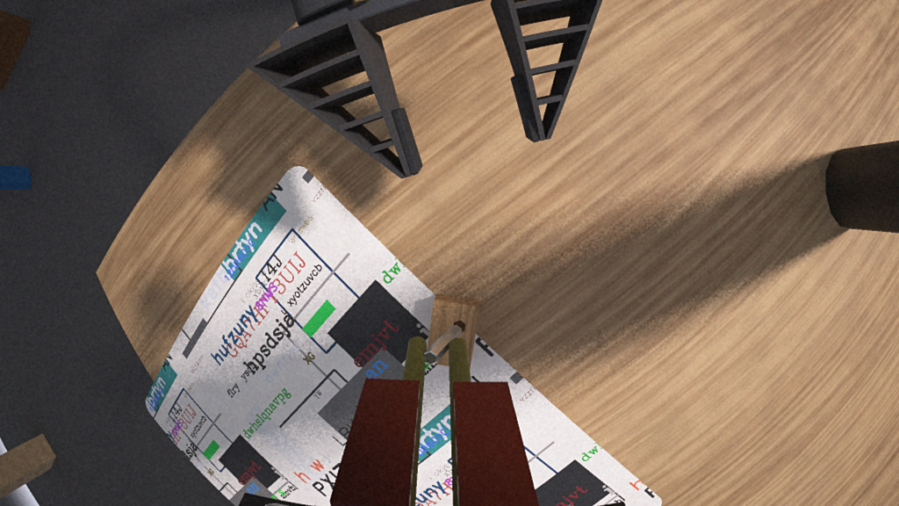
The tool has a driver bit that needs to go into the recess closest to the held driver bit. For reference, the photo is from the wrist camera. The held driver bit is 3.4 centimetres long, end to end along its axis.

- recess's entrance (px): [459, 326]
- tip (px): [455, 330]
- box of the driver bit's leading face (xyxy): [450, 324, 461, 336]
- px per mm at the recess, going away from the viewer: 1.9
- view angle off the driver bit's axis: 25 degrees
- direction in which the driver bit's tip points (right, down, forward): [0.30, -0.13, 0.94]
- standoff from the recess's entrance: 16.4 mm
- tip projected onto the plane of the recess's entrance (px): [458, 321]
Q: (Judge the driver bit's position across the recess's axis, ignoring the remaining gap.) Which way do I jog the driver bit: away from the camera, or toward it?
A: away
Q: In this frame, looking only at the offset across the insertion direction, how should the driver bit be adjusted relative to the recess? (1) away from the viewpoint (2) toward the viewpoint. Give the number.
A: 1
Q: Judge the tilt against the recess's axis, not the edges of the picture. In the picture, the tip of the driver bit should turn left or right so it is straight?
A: left
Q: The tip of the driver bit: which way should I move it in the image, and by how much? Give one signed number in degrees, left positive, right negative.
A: 11°
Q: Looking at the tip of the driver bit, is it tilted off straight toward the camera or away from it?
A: Toward
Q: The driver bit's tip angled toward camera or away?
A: toward
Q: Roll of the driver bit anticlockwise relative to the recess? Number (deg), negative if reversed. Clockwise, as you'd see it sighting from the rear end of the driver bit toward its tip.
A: +6
